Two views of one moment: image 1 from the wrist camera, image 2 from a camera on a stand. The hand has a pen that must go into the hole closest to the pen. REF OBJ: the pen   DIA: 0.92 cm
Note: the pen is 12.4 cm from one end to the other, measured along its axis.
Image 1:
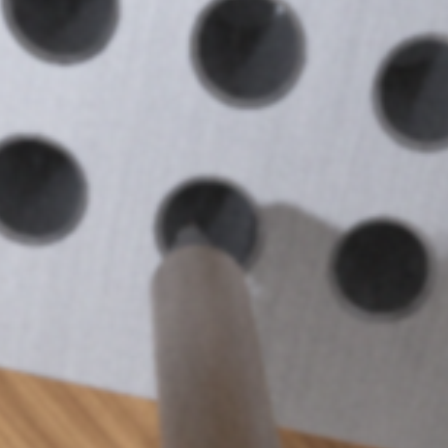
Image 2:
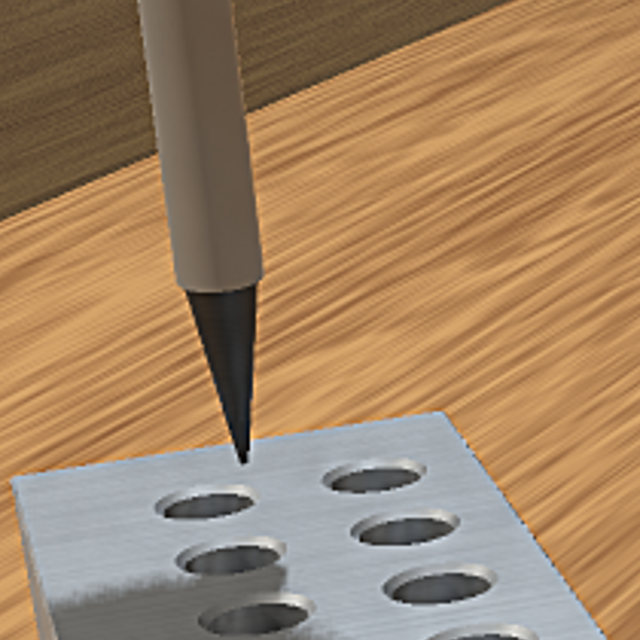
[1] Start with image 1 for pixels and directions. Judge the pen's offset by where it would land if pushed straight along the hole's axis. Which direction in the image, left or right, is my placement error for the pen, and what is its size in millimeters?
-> Left, 2.2 mm
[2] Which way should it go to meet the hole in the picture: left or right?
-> Right
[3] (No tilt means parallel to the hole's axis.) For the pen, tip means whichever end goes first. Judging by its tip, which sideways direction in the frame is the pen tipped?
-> Left
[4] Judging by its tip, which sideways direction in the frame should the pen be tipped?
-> Right
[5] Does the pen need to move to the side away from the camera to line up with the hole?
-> Yes
